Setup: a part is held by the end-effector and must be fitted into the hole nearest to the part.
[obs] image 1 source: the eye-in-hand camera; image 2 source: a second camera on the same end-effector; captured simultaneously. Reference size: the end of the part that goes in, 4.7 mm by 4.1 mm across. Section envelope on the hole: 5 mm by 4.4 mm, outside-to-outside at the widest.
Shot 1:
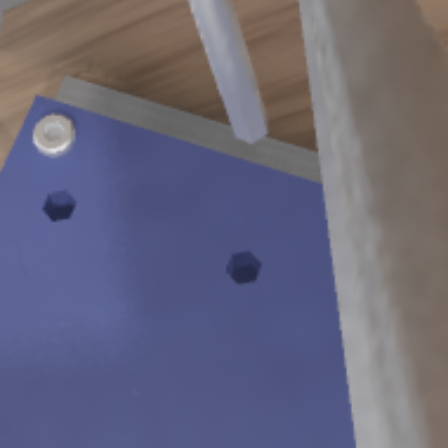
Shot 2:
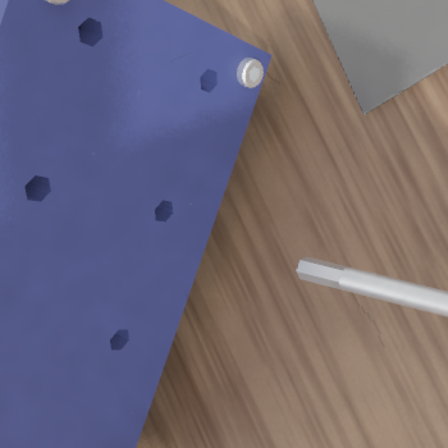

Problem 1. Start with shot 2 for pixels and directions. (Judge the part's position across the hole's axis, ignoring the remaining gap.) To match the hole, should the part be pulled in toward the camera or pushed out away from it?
Pulled in

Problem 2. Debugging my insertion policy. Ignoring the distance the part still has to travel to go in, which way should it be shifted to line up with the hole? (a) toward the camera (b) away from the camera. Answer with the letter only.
a

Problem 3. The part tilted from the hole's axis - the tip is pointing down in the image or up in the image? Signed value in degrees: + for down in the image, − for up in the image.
7.6

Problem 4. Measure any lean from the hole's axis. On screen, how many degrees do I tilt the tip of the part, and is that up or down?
7.6°, up

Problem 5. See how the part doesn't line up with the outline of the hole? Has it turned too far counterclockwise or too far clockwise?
counterclockwise

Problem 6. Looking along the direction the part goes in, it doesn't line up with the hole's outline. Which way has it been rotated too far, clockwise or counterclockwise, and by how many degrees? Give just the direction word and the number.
counterclockwise 20.8
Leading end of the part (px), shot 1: [251, 128]
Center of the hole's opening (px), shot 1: [243, 267]
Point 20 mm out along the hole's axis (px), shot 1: [235, 205]
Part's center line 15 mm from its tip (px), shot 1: [230, 62]
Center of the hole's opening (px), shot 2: [164, 211]
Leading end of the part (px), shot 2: [302, 267]
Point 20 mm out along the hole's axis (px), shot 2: [242, 244]
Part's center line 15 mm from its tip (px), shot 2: [368, 284]
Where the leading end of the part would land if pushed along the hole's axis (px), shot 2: [184, 218]
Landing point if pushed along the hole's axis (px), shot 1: [262, 228]

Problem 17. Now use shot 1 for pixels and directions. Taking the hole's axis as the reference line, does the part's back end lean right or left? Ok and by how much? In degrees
6.4° left

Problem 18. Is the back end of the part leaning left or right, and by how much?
Left, 6.4°
